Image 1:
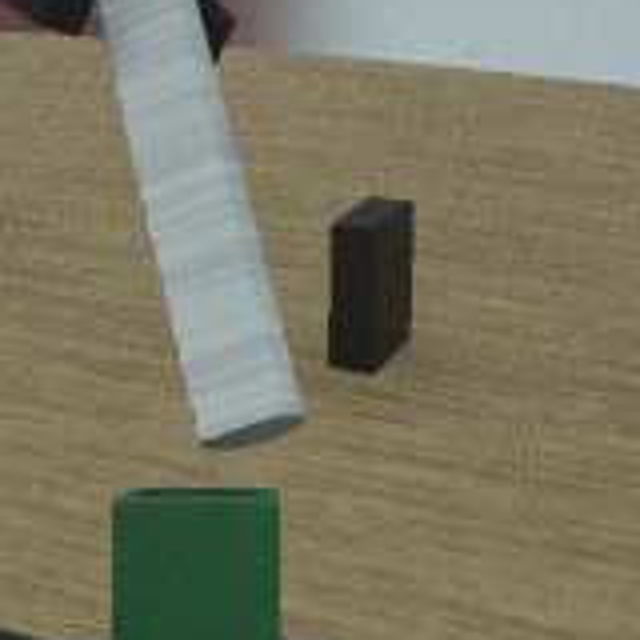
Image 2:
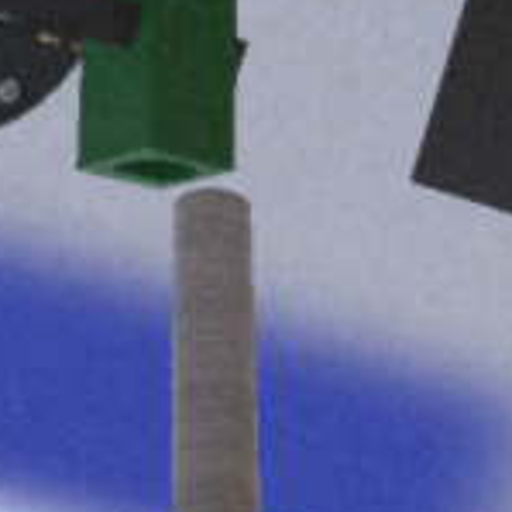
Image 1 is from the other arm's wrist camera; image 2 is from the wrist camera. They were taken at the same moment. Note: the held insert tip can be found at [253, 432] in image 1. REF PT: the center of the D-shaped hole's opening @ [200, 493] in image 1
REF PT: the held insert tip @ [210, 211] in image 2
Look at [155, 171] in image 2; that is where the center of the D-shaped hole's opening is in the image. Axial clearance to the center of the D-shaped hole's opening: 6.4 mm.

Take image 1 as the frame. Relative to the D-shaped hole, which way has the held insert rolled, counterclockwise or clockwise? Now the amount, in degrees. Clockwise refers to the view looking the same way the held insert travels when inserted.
18° clockwise

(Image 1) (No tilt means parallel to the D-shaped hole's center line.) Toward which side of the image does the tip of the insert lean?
Right

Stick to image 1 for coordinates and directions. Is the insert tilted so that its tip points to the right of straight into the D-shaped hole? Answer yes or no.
yes

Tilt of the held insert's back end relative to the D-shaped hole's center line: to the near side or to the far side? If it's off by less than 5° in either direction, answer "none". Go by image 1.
far side

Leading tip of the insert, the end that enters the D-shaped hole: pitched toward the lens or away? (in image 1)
Toward the lens

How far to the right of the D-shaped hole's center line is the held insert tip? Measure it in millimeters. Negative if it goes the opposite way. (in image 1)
5.9

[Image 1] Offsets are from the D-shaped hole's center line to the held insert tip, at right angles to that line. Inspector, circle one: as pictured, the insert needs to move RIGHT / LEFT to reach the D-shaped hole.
Left

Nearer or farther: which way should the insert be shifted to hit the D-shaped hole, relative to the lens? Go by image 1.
Nearer

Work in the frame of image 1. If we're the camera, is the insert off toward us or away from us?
away from us
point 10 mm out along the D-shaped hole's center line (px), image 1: [200, 401]
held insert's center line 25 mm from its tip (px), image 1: [203, 234]
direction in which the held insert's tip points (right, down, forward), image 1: [0.24, 0.93, -0.29]
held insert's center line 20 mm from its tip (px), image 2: [211, 325]
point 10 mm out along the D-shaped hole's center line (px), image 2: [153, 234]
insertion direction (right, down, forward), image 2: [0.01, -0.99, 0.14]
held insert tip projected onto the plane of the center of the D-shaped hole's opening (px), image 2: [211, 170]
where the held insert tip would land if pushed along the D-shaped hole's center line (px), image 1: [253, 488]
